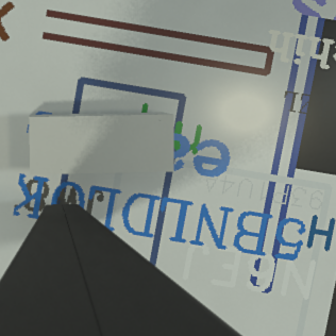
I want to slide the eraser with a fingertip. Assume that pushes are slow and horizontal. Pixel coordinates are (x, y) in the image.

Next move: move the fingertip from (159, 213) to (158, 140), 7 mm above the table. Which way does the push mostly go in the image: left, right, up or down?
up

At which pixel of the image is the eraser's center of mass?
(98, 142)

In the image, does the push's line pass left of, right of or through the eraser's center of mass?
Right of it

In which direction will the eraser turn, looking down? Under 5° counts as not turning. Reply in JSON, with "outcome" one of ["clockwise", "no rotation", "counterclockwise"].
{"outcome": "counterclockwise"}
